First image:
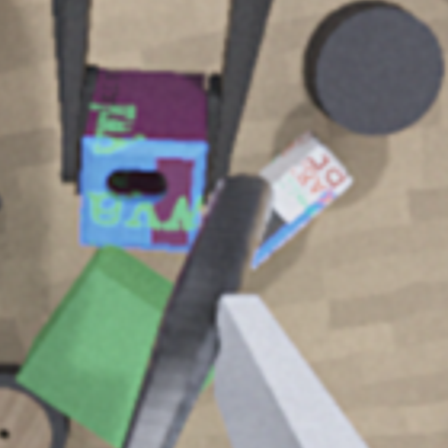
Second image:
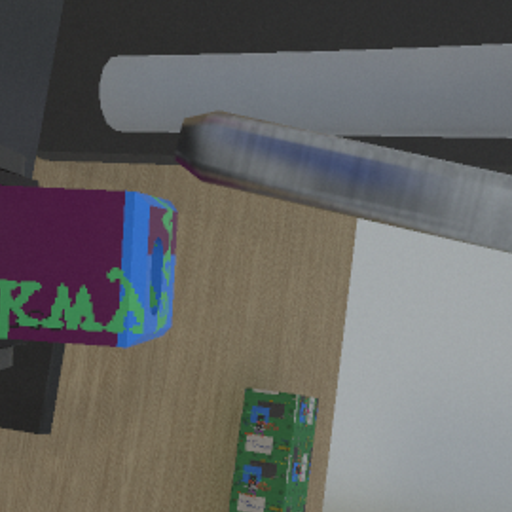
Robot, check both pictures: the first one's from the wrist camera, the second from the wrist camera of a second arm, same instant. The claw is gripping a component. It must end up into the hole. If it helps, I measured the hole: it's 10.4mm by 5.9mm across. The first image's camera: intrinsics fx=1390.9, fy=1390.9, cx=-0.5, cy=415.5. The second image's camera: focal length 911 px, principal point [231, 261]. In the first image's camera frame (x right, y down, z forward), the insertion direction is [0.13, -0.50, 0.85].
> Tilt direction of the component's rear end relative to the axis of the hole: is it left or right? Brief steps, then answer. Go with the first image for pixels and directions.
Leading end at [249, 182]
50 mm back along its center line: [188, 340]
If it were straight, that would be at [260, 325]
The difference has a component of 71.2 px left
At about 7.95 px/mm, that's 71.2 / 7.95 = 9.0 mm
Its rear end leans asin(9.0 / 50) = 10° that way, so its leading end points right
Answer: left
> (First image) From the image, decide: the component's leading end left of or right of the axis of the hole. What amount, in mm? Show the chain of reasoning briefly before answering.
Leading end at [249, 182], hole at [136, 185]
Gap along the axis ≈ 2.9 mm
Pushed straight in, it lands at [249, 175]
Its miss has a component of 112.7 px right
Scale that way ≈ 6.31 px/mm
Offset = 112.7 / 6.31 = 17.9 mm
Answer: right, 17.9 mm
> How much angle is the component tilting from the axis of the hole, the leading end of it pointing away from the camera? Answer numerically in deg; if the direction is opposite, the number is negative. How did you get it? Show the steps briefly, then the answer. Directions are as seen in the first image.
Leading end at [249, 182]
50 mm back along its center line: [188, 340]
If it were straight, that would be at [260, 325]
The difference has a component of 19.5 px away from the camera
At about 7.02 px/mm, that's 19.5 / 7.02 = 2.8 mm
Its rear end leans asin(2.8 / 50) = 3° that way, so its leading end points toward the camera
Answer: -3
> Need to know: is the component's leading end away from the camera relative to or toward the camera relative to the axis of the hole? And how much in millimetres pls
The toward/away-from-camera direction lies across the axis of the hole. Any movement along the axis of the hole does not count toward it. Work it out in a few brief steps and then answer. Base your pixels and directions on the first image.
The first image: leading end at [249, 182], hole at [136, 185]
The second image: leading end at [180, 139], hole at [156, 276]
Let g be the gap along the axis, d the offset away from the first image's camera, and s the offset to the right in the first image
s ≈ 17.8 mm
In the first image it looks -2.3 mm out along the axis: 0.36 g + 0.93 d - 0.1 s = -2.3
In the second image it looks 1.9 mm out along the axis: 0.97 g + 0.25 d - 0.02 s = 1.9
Solving: g = 2.7 mm, d = -1.6 mm
Answer: toward, 1.6 mm
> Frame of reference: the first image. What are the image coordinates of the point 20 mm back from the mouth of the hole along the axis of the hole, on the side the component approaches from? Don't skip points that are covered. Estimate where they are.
[130, 234]
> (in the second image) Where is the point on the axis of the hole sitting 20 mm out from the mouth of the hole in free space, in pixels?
[308, 285]
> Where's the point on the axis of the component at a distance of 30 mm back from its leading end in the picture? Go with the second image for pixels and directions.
[412, 192]
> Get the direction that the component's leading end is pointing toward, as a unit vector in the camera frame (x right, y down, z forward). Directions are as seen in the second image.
[-0.97, -0.23, 0.10]
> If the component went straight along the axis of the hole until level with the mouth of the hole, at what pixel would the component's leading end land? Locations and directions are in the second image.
[158, 138]
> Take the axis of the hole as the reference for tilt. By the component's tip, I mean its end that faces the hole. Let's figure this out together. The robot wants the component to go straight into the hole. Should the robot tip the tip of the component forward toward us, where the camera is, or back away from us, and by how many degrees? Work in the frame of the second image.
Back away from us, 3 degrees.
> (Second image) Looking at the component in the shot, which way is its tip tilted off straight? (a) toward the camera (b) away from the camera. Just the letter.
a
